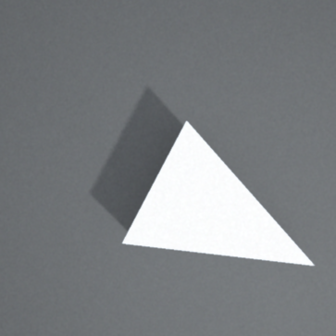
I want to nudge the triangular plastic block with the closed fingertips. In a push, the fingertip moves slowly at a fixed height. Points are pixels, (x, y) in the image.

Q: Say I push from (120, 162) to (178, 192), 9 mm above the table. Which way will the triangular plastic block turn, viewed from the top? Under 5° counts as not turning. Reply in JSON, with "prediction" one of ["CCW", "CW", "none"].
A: {"prediction": "none"}

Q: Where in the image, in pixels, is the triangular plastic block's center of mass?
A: (205, 207)

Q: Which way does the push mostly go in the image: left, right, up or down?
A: right
